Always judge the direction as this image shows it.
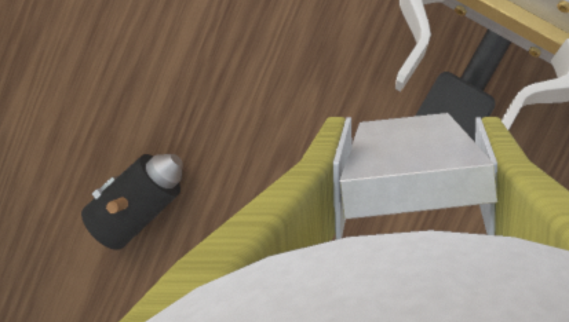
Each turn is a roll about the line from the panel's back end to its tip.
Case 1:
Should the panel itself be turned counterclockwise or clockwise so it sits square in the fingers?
Clockwise
